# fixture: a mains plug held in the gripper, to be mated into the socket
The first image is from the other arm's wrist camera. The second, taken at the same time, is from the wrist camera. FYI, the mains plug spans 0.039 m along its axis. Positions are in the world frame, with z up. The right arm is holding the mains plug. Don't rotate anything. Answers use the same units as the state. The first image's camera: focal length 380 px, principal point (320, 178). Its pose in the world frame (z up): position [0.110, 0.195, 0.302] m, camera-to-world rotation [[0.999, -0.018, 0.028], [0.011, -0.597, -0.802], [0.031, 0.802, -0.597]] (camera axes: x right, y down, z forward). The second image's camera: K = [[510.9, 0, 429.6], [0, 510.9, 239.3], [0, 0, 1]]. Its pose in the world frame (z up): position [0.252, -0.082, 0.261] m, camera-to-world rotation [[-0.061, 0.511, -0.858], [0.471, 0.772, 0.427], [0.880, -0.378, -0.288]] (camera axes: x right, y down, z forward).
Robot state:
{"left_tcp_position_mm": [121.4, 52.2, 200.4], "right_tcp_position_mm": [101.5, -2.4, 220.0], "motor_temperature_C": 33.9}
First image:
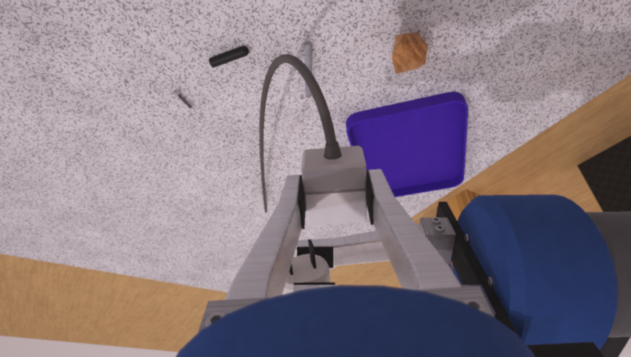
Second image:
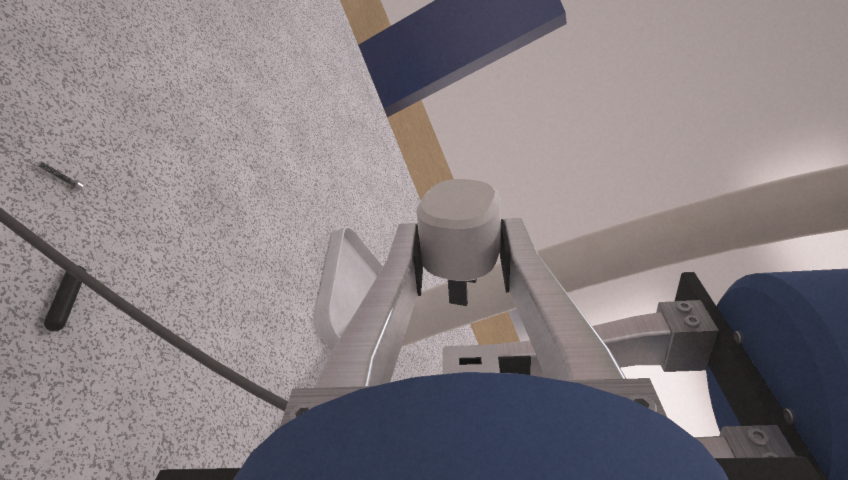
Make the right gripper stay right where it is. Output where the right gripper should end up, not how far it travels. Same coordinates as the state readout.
[101.5, -2.4, 220.0]

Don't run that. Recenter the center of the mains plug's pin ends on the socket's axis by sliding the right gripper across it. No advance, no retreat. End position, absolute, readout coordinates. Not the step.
[121.8, -0.2, 221.2]
